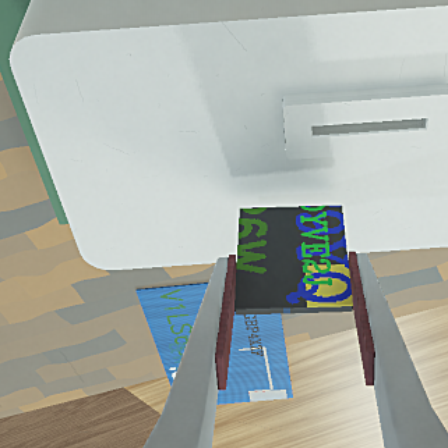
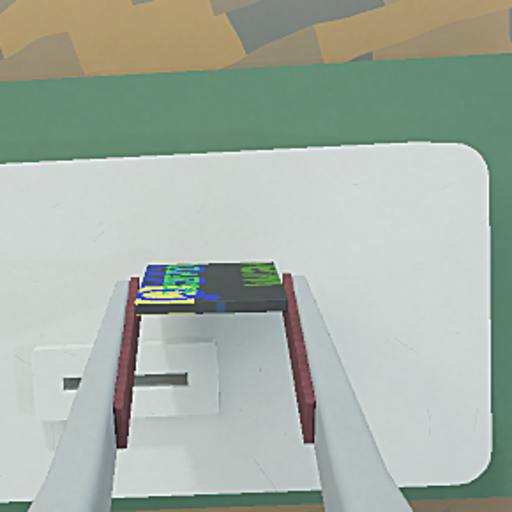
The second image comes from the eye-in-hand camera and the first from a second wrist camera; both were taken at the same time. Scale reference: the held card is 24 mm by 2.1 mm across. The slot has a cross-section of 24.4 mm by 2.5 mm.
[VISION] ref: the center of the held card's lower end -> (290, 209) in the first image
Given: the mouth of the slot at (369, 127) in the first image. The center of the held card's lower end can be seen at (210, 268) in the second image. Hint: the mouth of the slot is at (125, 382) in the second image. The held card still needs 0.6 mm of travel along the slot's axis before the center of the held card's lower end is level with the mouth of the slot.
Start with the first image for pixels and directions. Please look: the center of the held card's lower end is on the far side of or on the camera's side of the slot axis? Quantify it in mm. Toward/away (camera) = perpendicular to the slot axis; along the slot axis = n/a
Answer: far side, 19.9 mm
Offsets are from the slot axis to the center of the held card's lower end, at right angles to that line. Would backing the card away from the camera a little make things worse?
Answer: Yes
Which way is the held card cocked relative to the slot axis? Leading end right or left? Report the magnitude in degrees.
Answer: right, 1°
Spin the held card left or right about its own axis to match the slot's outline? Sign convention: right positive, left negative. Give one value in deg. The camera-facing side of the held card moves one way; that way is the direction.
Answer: -1
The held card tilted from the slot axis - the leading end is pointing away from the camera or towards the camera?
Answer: away
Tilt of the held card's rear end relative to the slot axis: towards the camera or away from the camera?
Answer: towards
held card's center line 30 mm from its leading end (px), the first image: (293, 303)
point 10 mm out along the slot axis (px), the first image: (375, 157)
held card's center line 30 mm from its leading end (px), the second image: (211, 304)
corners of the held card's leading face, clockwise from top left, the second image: (147, 265), (273, 261), (273, 272), (147, 275)
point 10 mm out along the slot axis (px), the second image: (118, 396)
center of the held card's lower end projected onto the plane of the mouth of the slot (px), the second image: (210, 268)
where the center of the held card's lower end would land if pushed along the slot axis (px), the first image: (290, 207)
